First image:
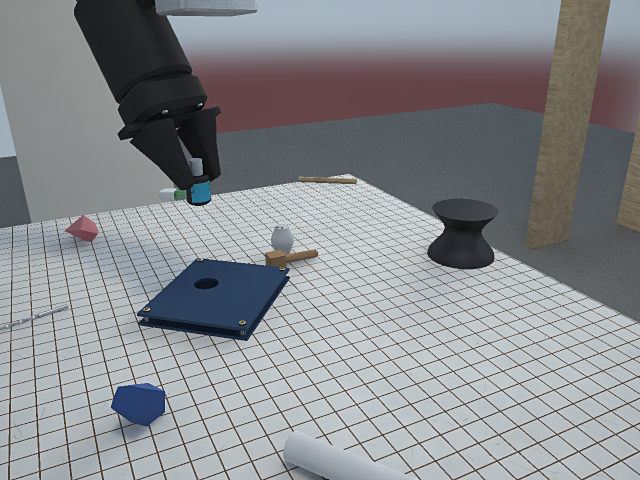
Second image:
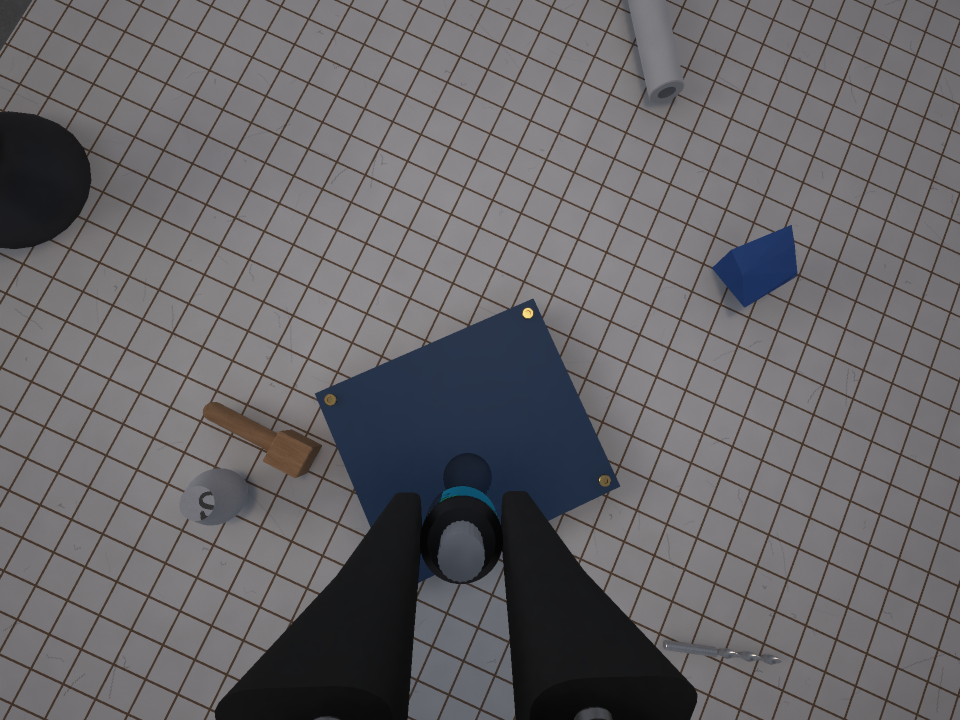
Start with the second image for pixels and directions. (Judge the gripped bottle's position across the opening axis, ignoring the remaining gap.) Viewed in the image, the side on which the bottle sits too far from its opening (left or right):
Left
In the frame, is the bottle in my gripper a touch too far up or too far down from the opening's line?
down
